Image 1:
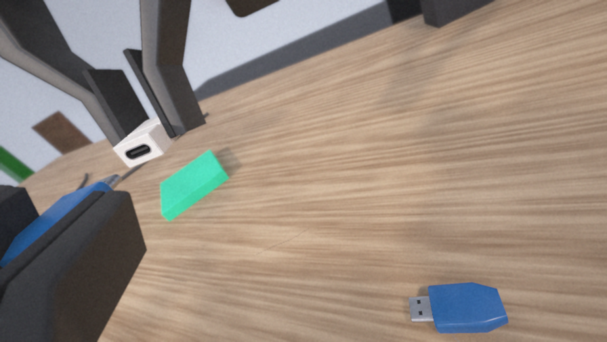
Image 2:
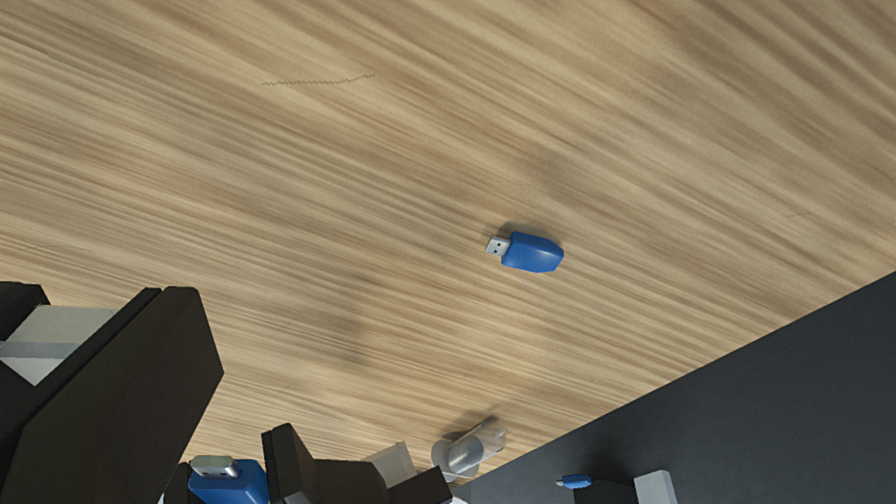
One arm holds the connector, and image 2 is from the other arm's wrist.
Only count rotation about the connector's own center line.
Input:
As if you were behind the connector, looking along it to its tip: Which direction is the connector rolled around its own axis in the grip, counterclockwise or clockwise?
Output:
counterclockwise
